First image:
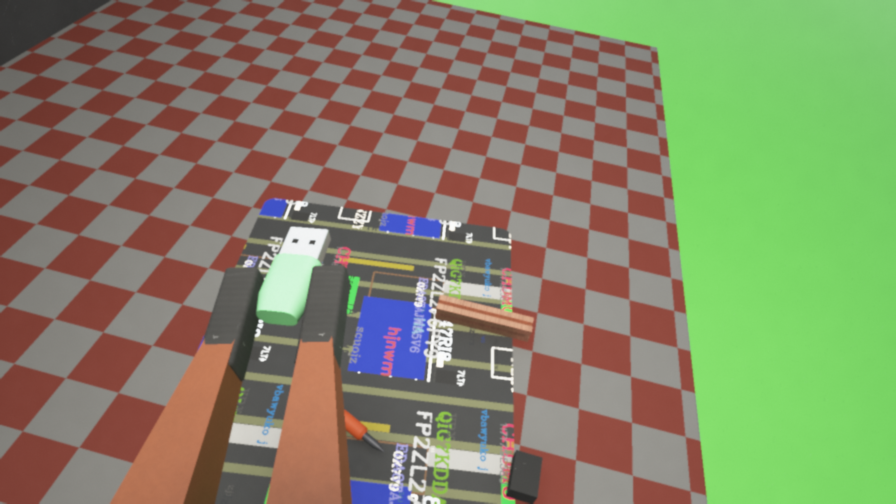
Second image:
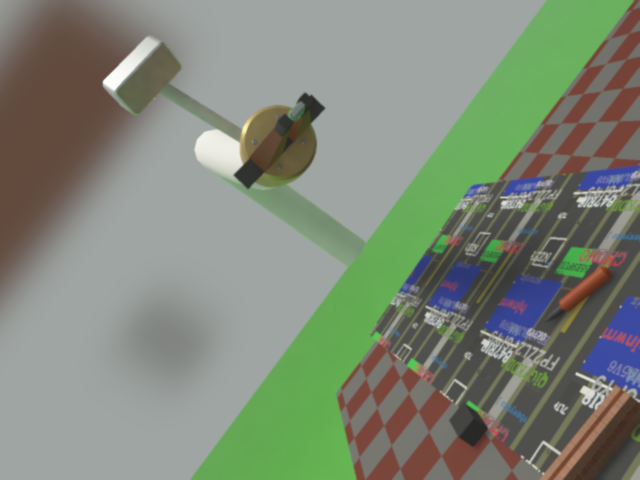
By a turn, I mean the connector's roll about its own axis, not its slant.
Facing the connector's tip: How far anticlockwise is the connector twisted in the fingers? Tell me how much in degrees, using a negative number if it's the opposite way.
0
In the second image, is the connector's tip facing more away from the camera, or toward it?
Toward
